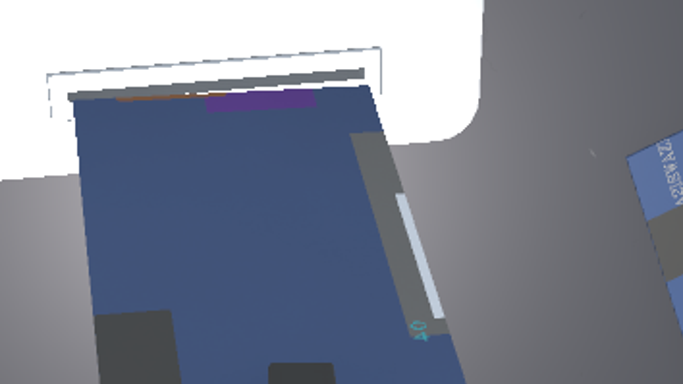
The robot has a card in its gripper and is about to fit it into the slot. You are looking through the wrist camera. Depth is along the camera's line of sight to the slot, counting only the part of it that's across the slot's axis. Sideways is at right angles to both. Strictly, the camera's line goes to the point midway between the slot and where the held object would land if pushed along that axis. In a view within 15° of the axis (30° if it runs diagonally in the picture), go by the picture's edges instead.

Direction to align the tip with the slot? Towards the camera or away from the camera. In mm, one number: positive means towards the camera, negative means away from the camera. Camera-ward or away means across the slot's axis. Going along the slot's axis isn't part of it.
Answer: 0
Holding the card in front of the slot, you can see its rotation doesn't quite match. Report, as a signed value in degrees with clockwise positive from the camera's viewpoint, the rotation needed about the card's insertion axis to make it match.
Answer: -2 degrees
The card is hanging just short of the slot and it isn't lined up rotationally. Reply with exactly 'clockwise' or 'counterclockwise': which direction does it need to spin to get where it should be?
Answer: counterclockwise
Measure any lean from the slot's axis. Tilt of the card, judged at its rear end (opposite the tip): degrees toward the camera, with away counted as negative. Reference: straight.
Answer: -23°
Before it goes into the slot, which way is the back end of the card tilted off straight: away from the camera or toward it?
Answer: The back end is tilted 23° away from the camera.
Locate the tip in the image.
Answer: (223,93)
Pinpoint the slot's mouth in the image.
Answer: (218,85)
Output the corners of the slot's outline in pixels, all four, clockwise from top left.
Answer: (68,91), (363,67), (363,79), (69,103)
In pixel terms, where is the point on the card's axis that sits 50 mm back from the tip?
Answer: (268,305)
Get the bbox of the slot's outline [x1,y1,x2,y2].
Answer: [68, 67, 363, 103]
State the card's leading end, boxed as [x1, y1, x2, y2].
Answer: [80, 84, 361, 102]
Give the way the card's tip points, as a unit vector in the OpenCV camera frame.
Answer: [-0.15, -0.77, 0.62]
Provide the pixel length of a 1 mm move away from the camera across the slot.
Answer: 5.2
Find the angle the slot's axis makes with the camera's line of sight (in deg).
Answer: 17 degrees
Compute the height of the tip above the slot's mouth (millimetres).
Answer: 6 mm
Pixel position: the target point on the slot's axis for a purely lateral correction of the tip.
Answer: (222,94)
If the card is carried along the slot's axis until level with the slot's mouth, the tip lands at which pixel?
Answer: (218,84)
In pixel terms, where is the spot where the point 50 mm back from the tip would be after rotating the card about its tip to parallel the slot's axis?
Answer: (269,190)
